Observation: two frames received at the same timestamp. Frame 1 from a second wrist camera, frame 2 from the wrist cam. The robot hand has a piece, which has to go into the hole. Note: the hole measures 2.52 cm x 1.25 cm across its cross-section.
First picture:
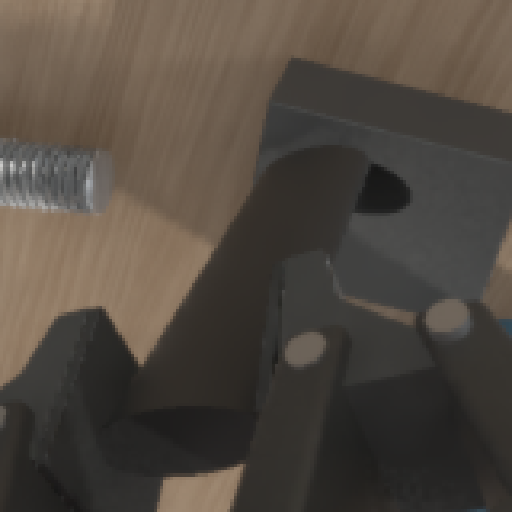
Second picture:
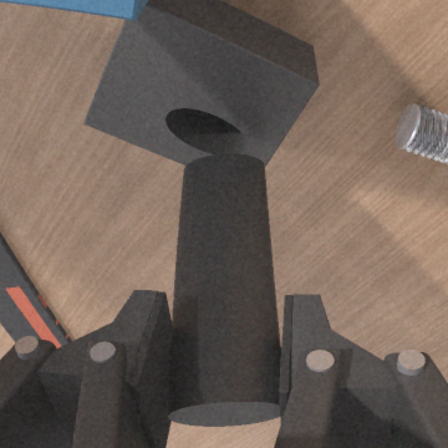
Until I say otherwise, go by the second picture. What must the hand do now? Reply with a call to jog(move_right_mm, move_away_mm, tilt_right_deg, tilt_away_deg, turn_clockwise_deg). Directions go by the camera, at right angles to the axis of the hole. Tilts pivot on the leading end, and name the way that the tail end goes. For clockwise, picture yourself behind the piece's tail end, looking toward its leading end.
jog(-6.1, -6.7, -3, -2, 30)
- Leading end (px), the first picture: [314, 171]
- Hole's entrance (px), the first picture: [352, 185]
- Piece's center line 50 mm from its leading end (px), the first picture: [241, 319]
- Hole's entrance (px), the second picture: [207, 133]
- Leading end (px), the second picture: [224, 168]
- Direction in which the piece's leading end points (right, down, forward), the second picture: [-0.13, -0.69, 0.71]
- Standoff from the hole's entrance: 6.7 mm
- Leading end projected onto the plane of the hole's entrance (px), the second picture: [225, 155]
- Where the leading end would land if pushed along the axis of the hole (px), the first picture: [319, 157]
